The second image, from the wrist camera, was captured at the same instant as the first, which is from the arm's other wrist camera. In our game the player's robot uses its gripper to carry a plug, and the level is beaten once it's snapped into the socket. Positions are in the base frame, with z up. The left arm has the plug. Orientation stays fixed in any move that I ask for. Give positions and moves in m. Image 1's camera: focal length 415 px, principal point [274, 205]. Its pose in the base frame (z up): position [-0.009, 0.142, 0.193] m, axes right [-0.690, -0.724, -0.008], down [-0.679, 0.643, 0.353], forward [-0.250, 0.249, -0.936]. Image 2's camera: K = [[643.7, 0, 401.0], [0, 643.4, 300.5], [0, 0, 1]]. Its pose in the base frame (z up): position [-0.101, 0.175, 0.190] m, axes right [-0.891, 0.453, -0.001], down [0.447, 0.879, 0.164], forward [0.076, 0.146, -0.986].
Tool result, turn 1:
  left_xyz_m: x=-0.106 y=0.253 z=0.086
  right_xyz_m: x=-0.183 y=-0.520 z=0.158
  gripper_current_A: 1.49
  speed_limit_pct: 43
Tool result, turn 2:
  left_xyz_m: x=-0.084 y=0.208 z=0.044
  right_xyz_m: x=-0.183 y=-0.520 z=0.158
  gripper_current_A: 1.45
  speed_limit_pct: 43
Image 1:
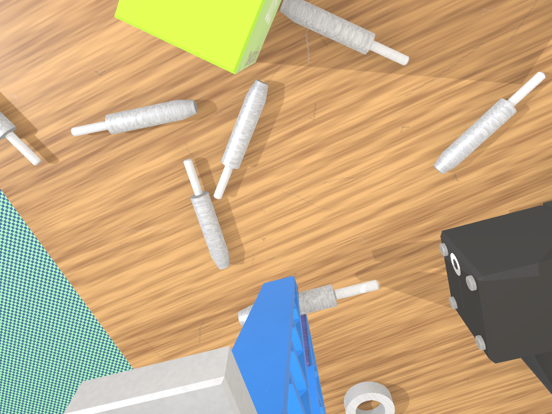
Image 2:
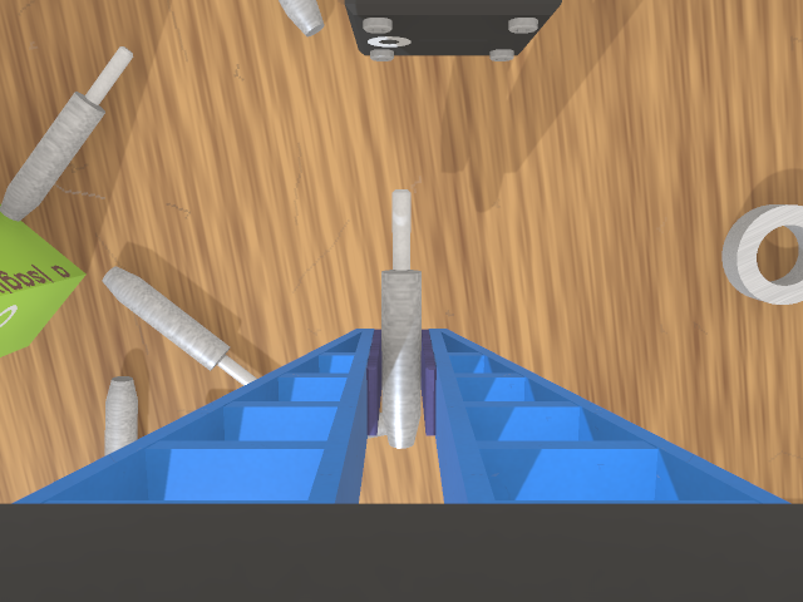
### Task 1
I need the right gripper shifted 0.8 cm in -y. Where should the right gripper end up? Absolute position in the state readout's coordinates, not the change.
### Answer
x=-0.183 y=-0.528 z=0.158
